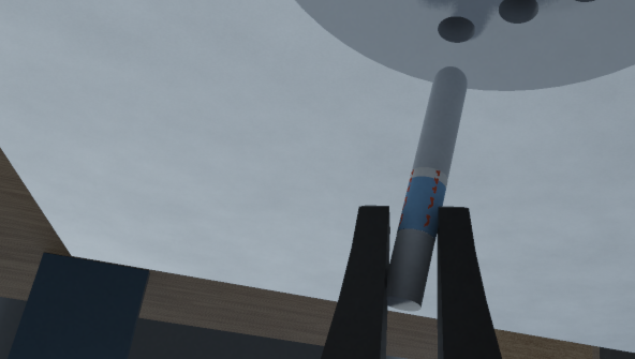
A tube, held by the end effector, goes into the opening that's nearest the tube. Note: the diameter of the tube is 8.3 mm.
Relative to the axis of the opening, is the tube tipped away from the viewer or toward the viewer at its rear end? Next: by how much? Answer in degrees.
2° toward
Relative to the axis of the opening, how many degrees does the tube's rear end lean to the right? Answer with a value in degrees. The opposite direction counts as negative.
-6
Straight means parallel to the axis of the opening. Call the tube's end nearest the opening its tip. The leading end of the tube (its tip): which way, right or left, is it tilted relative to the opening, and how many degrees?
Right, 6°
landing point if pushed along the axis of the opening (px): [455, 38]
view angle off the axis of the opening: 49°
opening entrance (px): [456, 29]
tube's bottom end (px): [453, 71]
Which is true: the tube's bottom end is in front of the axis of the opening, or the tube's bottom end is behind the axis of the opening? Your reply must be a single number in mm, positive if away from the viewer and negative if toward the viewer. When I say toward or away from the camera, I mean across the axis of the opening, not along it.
2.9
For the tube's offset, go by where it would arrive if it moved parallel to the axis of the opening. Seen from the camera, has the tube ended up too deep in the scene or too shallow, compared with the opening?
Too deep
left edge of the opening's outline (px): [437, 28]
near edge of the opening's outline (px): [457, 16]
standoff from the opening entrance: 10.0 mm
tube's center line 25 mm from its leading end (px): [433, 158]
